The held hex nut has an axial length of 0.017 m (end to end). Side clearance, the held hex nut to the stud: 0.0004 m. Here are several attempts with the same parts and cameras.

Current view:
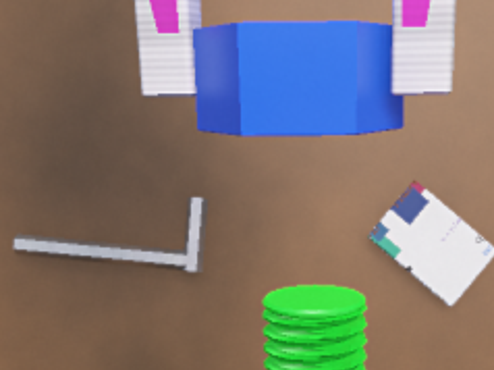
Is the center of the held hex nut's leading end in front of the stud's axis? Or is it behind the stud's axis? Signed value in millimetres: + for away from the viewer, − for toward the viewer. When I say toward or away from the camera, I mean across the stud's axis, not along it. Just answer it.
+5.1

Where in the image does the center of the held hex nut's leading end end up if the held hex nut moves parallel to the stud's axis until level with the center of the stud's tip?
(302, 290)

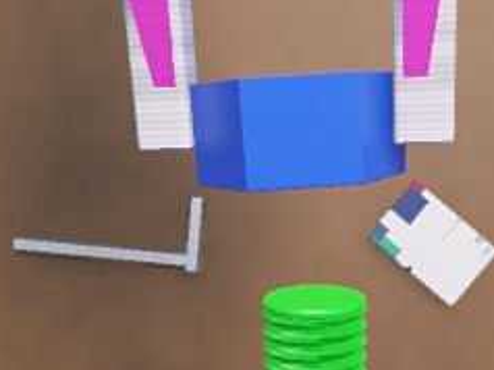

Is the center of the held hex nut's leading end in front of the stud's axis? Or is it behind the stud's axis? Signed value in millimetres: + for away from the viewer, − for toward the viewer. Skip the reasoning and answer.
+0.3

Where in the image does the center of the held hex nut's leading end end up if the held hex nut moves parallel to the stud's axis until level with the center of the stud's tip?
(304, 296)

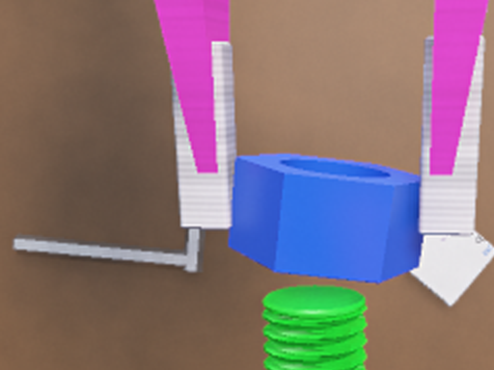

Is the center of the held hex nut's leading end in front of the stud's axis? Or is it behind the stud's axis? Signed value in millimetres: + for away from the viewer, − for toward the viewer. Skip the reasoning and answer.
+7.4

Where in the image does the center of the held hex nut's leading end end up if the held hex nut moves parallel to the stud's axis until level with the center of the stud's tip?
(324, 287)

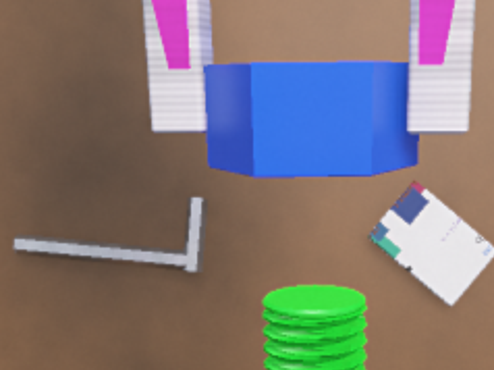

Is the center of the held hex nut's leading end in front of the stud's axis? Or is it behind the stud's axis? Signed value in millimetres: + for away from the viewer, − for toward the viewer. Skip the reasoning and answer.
0.0

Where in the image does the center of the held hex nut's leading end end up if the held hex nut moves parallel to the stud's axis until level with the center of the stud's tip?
(314, 297)

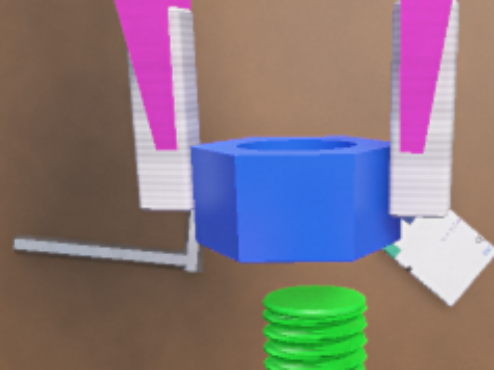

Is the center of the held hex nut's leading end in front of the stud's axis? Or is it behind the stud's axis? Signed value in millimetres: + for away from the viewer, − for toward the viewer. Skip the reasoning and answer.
-1.4

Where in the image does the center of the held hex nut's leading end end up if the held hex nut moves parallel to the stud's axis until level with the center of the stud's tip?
(299, 299)

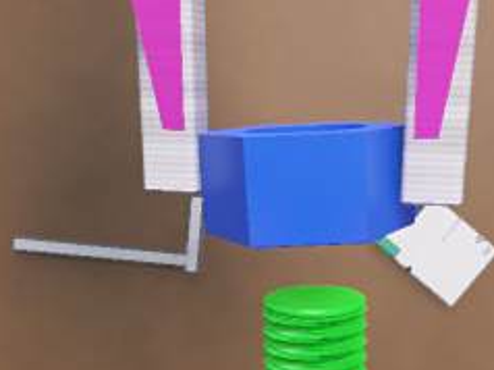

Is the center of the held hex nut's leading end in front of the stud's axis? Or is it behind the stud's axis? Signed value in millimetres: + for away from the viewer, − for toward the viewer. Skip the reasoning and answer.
-3.9

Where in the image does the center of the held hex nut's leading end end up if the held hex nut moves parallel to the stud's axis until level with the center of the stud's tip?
(310, 302)
